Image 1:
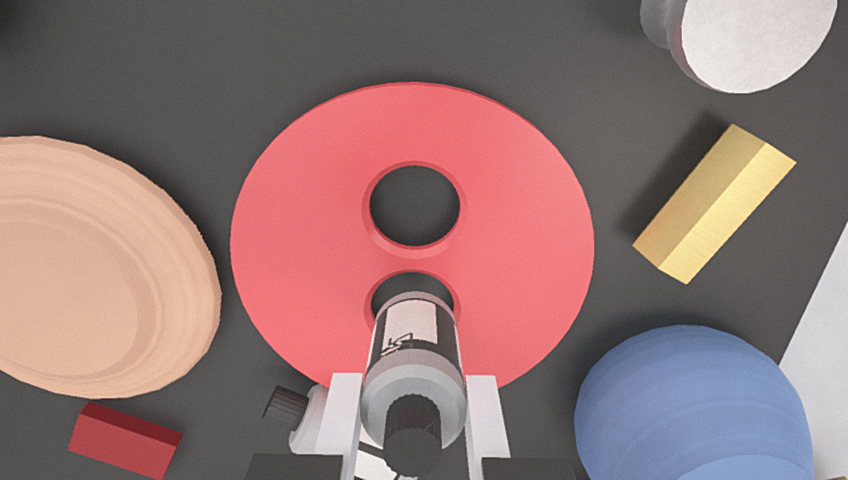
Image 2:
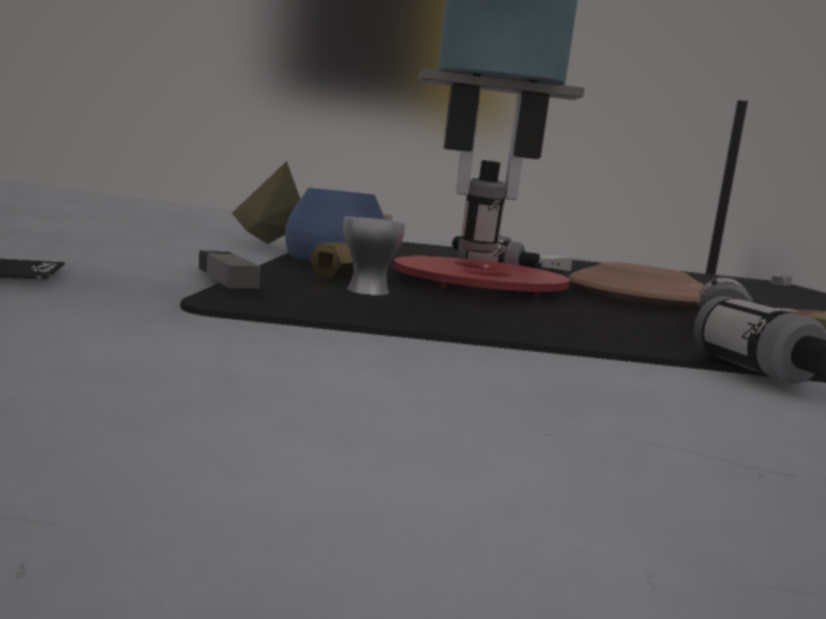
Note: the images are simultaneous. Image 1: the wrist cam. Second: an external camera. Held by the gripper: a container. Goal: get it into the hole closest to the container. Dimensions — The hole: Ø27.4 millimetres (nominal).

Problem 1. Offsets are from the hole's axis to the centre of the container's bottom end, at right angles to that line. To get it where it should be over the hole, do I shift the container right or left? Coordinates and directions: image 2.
right
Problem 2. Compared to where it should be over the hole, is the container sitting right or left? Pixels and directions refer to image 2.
left
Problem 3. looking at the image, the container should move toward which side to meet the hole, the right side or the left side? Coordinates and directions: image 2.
the right side
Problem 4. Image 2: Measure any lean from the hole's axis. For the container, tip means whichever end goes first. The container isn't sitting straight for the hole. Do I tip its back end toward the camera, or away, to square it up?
Away
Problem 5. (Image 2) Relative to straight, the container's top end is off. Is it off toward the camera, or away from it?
toward
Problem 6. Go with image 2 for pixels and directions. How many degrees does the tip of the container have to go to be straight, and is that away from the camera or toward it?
8.3°, toward the camera
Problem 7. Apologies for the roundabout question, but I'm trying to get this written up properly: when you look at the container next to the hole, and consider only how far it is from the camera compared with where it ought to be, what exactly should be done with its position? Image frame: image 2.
Move it farther from the camera
